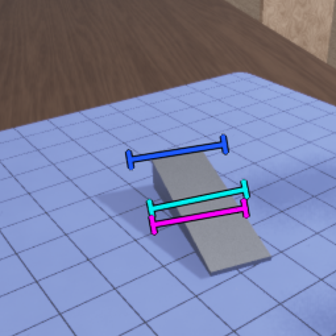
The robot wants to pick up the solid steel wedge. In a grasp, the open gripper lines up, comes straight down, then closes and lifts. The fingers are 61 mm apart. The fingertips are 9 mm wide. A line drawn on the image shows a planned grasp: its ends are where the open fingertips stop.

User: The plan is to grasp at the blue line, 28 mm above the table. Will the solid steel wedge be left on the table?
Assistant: Yes
